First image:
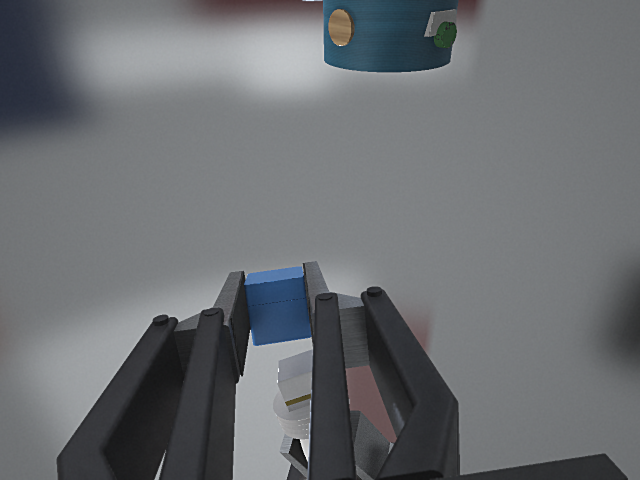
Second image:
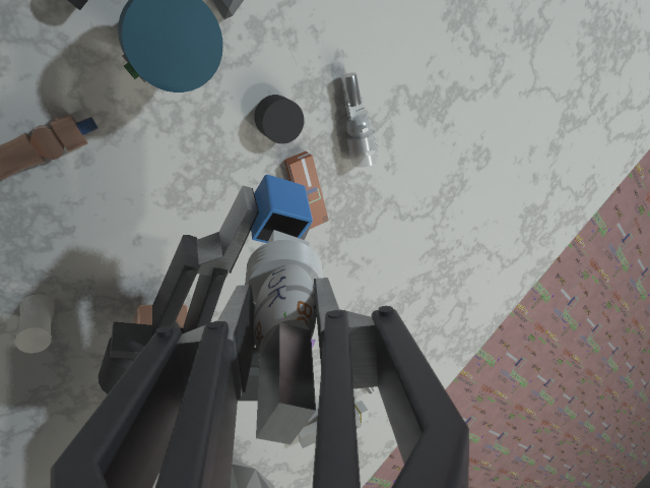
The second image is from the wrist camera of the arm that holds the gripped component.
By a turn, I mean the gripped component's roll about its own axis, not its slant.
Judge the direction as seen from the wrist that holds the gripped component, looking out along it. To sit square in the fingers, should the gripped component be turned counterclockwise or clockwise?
Counterclockwise
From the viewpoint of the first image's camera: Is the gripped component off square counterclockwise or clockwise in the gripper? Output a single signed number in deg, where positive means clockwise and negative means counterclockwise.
-28.4
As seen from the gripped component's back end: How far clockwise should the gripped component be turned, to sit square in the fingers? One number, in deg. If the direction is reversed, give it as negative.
-28.4
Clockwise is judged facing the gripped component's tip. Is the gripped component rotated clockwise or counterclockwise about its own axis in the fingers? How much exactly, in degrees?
28.4° counterclockwise
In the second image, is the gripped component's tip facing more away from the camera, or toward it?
Away
